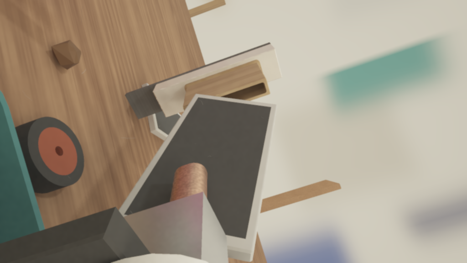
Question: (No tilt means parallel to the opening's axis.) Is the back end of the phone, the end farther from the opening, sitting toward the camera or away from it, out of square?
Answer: Away from it
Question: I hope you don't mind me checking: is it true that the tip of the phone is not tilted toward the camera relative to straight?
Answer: No
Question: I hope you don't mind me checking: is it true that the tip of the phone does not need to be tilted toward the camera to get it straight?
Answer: Yes
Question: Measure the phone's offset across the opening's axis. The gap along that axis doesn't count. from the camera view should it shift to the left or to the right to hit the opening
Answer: to the left
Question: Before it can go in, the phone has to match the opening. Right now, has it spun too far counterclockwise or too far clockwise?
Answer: clockwise
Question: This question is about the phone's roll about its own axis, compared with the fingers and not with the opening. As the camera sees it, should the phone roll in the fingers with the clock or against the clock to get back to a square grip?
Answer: against the clock
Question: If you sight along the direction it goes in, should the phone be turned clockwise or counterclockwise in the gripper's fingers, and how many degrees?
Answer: Counterclockwise, 21 degrees
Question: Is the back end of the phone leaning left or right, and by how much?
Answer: Left, 17°
